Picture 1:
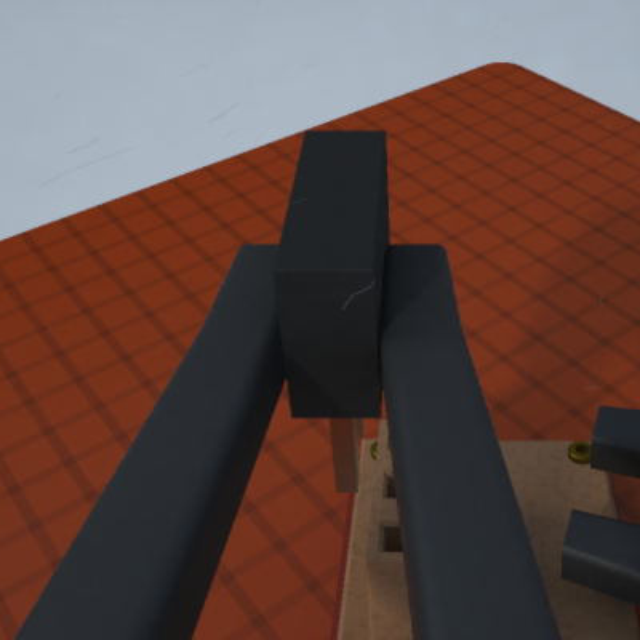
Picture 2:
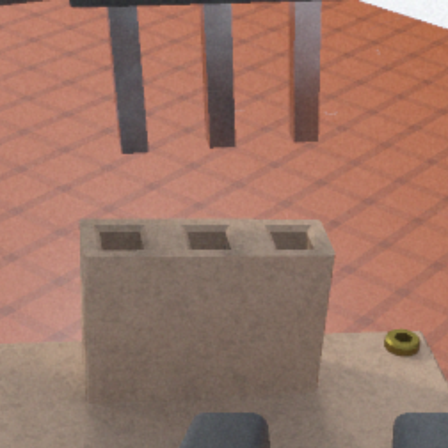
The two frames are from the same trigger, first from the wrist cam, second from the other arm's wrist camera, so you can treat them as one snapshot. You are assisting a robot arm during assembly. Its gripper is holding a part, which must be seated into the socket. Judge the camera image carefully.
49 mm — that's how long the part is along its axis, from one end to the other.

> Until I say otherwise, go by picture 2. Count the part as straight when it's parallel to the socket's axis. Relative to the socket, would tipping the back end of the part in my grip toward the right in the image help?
Yes

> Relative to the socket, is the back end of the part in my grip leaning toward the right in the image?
No

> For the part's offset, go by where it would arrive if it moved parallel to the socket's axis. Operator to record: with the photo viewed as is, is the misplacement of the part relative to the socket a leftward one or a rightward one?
Rightward

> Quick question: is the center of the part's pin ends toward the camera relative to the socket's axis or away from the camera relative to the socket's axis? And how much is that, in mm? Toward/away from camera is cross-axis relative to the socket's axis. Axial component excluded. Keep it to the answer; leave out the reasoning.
away, 8.9 mm

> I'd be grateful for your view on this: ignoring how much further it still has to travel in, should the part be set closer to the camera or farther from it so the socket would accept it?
closer

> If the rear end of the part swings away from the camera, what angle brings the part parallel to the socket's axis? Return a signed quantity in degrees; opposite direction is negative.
1

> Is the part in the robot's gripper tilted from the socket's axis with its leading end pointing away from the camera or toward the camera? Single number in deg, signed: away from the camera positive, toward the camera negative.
1

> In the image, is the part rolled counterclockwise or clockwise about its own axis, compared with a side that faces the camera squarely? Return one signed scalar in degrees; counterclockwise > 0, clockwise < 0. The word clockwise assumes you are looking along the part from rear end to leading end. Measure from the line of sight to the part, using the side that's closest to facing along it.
9
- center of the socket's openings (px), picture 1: (402, 484)
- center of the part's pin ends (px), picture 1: (353, 429)
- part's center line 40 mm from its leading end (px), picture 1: (339, 244)
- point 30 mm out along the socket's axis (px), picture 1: (399, 348)
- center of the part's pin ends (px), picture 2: (220, 141)
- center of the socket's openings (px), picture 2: (209, 237)
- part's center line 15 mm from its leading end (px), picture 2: (216, 38)
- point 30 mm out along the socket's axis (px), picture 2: (221, 28)
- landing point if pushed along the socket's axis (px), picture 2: (216, 207)
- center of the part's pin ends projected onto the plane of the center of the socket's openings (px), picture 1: (355, 474)
